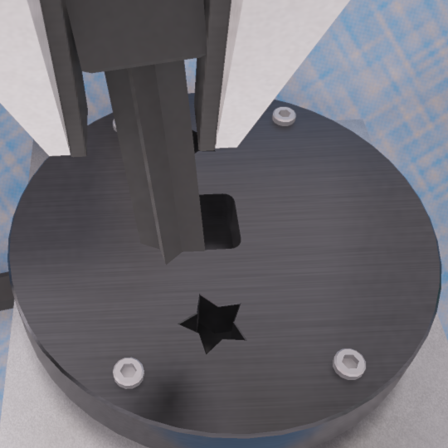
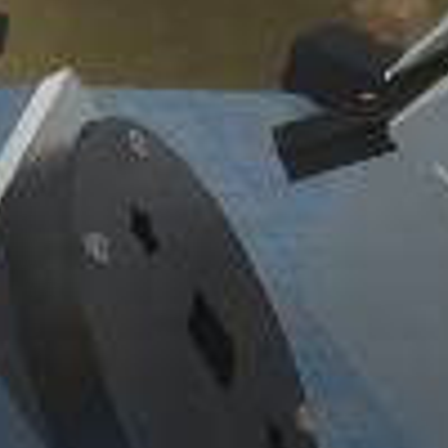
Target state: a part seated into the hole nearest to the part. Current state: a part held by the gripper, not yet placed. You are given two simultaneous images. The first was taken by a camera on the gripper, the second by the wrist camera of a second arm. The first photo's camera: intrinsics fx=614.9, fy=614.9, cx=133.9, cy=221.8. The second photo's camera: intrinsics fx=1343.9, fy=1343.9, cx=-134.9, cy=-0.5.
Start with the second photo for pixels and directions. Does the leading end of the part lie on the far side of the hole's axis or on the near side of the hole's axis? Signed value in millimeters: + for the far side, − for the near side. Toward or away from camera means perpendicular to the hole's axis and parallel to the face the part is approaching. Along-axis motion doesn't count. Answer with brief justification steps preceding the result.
The second photo: tip at (281, 157), hole at (144, 230)
The first photo: tip at (175, 239), hole at (214, 322)
Let g be the gap along the axis, d the offset away from the second photo's camera, and s the offset downward in the second photo
s ≈ -3.5 mm
In the second photo it looks 31.0 mm out along the axis: 0.93 g + 0.37 d = 31.0
In the first photo it looks -8.5 mm across the axis (right is positive): -0.98 d + 0.19 s = -8.5
Solving: g = 30.2 mm, d = 8.0 mm
Final answer: 8.0

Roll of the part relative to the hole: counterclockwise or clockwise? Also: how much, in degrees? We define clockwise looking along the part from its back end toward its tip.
0°

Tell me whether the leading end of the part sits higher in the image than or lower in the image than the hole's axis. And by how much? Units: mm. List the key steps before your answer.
Tip at (281, 157), hole at (144, 230)
Gap along the axis ≈ 30.2 mm
Pushed straight in, it lands at (150, 210)
Its miss has a component of 17.2 px toward the top of the picture
Scale that way ≈ 4.91 px/mm
Offset = 17.2 / 4.91 = 3.5 mm
Final answer: higher, 3.5 mm

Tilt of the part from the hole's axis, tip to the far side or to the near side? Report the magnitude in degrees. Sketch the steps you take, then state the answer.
If it were straight, the part would be seen about 75° from end-on
It's seen about 83° from end-on
Its back end leans 83 - 75 = 8° to the far side, so its tip points to the near side
Final answer: near side, 8°

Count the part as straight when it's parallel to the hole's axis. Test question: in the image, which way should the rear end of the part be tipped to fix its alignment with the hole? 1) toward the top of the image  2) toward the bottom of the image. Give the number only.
1

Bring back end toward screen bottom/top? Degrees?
Toward screen top, 4°
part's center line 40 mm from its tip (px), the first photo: (142, 30)
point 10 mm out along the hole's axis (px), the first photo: (217, 297)
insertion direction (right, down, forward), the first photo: [0.04, 0.63, 0.78]
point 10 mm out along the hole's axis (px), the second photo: (187, 214)
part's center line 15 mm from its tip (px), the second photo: (356, 134)
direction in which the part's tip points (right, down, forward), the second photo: [-0.87, 0.35, 0.35]
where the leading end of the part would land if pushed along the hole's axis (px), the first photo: (173, 324)
